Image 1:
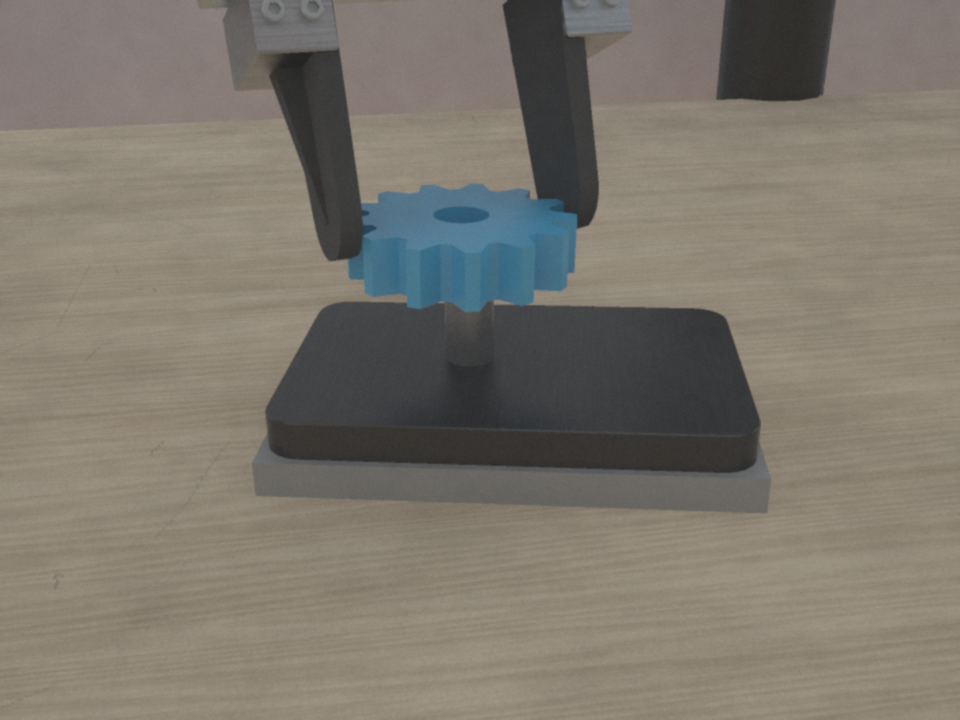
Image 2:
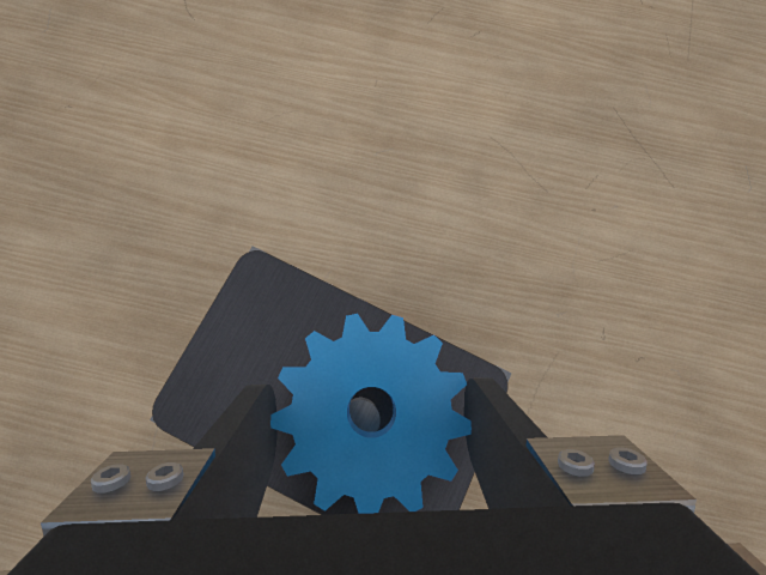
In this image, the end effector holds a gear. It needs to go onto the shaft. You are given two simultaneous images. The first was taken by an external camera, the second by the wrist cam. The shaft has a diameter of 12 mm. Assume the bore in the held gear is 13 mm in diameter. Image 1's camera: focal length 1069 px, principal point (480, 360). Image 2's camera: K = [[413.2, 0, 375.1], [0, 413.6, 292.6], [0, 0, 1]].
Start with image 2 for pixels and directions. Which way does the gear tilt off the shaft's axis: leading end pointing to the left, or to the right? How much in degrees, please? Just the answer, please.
Right, 1°
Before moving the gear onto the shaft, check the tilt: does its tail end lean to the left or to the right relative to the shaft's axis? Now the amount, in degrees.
Left, 1°
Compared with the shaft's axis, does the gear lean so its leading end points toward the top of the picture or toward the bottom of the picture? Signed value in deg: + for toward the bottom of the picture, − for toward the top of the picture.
0
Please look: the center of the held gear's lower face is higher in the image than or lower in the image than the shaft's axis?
Higher
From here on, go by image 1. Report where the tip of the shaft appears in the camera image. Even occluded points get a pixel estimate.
(469, 275)
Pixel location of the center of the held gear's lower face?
(461, 268)
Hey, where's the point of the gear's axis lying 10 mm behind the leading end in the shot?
(461, 227)
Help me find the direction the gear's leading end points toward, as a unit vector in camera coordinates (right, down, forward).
[-0.01, 0.91, 0.42]
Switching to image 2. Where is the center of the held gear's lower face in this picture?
(371, 408)
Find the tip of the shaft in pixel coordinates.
(360, 420)
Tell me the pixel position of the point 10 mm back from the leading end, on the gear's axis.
(371, 411)
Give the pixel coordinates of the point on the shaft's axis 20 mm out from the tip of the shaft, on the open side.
(359, 427)
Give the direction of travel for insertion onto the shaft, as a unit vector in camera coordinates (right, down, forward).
[-0.03, 0.21, 0.98]
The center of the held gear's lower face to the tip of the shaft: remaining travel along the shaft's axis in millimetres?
3.4 mm
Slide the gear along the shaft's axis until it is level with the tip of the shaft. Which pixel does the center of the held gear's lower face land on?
(371, 408)
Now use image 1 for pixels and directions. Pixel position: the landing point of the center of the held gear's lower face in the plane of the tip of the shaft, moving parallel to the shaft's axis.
(461, 282)
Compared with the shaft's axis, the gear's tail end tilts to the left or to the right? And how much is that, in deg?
Right, 1°
